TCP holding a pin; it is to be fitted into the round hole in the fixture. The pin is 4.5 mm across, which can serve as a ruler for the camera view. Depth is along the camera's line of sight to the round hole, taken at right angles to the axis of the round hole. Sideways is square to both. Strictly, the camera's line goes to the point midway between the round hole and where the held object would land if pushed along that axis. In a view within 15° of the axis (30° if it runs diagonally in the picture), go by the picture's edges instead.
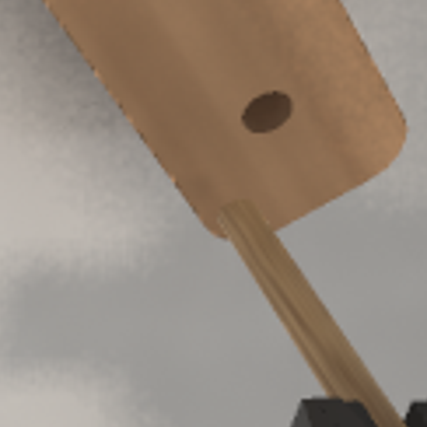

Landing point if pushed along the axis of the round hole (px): x=221, y=191
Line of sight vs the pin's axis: 46 deg
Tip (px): x=237, y=214
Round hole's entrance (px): x=267, y=112
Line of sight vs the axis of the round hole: 46 deg

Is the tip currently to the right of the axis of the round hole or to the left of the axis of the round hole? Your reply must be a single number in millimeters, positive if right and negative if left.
-9.3
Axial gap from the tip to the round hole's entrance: 4.1 mm

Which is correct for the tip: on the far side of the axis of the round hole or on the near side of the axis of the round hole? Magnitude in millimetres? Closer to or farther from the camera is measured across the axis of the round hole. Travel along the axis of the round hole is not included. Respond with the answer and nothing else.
6.7 mm to the far side

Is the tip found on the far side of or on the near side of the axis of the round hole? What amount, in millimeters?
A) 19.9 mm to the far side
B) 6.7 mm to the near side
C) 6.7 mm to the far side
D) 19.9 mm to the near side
C

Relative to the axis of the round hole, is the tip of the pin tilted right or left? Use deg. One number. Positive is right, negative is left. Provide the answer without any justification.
2
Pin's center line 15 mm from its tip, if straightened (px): x=307, y=309

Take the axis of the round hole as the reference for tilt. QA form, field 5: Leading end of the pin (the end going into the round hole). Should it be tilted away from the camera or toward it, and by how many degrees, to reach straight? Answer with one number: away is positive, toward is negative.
-3°

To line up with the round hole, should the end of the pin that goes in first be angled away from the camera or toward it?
toward
